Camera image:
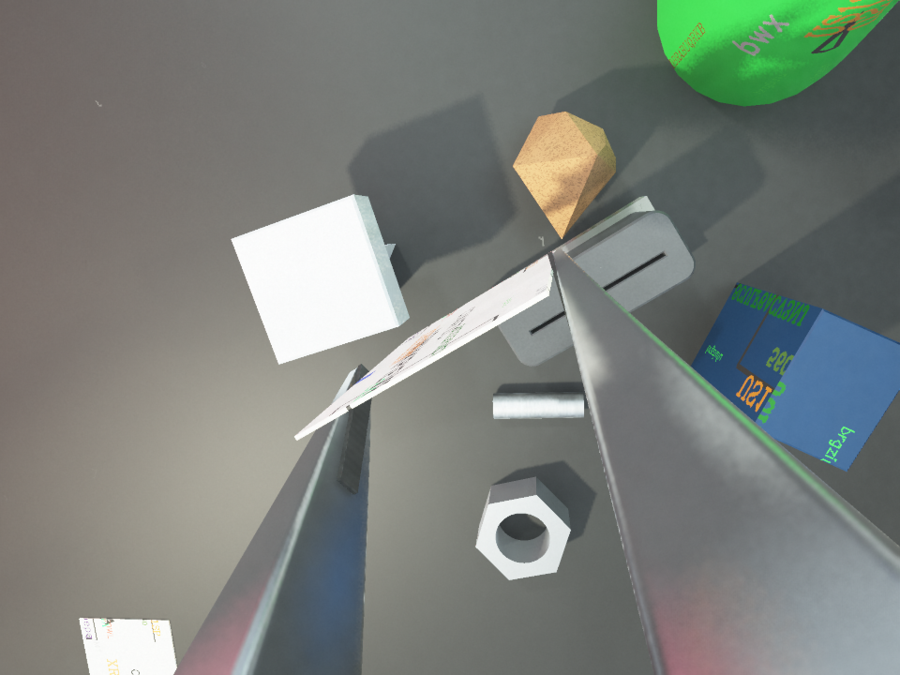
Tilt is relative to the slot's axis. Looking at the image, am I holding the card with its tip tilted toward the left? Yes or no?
No

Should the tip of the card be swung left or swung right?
It should be swung left.

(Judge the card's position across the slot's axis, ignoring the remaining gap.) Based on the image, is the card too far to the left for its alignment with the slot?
Yes

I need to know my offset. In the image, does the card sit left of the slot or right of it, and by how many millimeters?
Left of it, 39 mm

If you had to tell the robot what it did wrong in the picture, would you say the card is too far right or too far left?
I'd say it's too far left.

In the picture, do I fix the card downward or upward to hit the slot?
Fix it downward in the picture.

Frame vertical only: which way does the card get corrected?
Toward the bottom

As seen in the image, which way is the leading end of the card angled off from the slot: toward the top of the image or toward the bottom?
top

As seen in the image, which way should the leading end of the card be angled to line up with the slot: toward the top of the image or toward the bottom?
bottom
